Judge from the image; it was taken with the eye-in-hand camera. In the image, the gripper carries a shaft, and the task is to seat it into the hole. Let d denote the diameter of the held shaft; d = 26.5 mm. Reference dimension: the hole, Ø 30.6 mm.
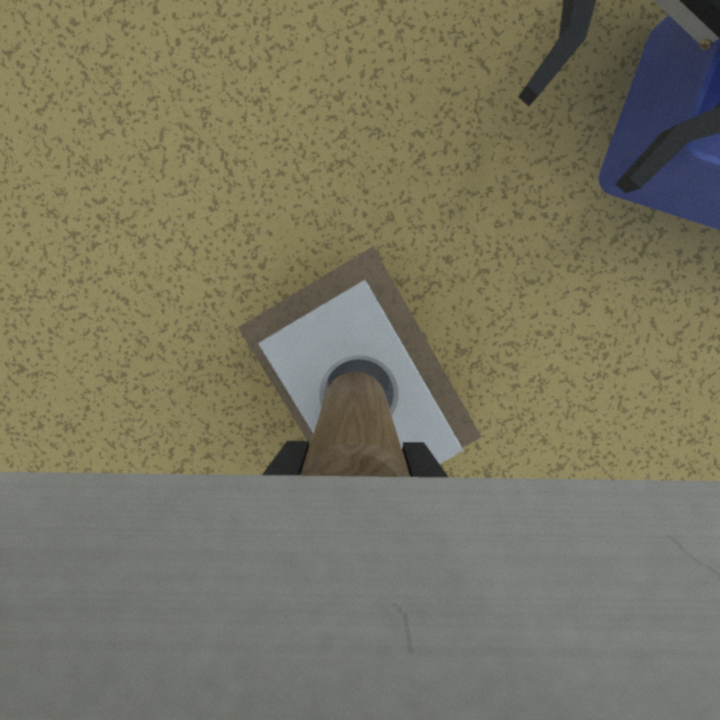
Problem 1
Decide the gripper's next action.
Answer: Shift the shaft 1.5 mm right and 2.5 mm up in the image. Then push it straight in.
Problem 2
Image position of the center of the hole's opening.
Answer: x=358, y=394
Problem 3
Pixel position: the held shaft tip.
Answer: x=355, y=401
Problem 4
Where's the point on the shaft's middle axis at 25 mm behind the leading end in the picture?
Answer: x=355, y=416
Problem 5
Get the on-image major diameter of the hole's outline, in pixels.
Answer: 70
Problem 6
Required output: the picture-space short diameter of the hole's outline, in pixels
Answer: 68
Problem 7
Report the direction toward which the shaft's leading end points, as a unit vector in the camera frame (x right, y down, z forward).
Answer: [0.00, -0.14, 0.99]
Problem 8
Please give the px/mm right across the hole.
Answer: 2.3
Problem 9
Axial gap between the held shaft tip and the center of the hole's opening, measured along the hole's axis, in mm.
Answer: Unclear when looking along the axis: probably 0 to 6 mm. A side view would help.
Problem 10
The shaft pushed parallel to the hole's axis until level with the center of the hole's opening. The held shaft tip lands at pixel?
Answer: x=355, y=400
